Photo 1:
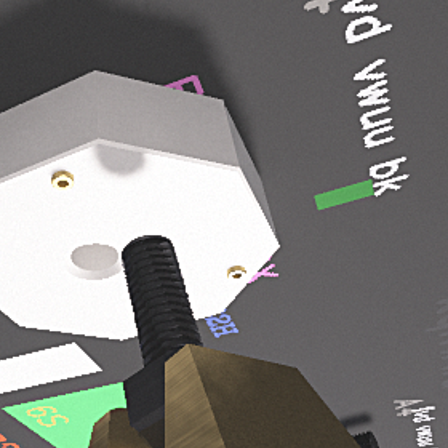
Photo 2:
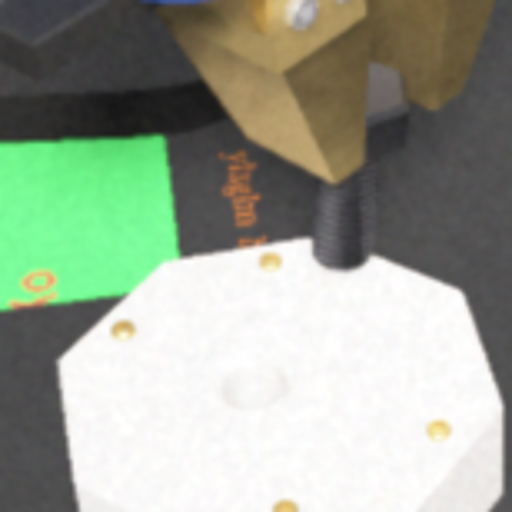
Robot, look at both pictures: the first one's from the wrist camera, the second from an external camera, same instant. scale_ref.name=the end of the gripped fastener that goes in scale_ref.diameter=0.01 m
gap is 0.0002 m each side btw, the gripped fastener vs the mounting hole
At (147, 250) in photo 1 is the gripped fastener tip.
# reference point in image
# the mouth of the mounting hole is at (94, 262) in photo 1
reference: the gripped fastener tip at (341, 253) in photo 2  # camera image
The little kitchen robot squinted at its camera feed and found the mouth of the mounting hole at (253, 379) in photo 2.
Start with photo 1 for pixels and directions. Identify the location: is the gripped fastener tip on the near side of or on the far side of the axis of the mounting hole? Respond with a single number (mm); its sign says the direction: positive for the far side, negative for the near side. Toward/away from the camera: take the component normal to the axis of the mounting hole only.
-19
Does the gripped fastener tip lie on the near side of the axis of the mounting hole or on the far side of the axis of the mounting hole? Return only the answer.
near side
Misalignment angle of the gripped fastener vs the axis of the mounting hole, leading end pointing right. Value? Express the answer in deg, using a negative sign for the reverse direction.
-6
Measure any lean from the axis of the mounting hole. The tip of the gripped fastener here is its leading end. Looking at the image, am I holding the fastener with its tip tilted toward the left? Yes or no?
Yes
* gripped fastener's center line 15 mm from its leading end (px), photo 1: (165, 322)
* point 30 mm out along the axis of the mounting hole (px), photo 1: (99, 396)
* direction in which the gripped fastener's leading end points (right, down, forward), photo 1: [-0.12, -0.73, 0.68]
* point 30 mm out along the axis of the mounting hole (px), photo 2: (238, 233)
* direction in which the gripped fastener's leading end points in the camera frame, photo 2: [-0.12, 0.77, 0.62]
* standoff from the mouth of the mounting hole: 11 mm
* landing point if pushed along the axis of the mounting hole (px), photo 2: (344, 306)
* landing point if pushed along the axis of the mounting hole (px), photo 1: (142, 202)
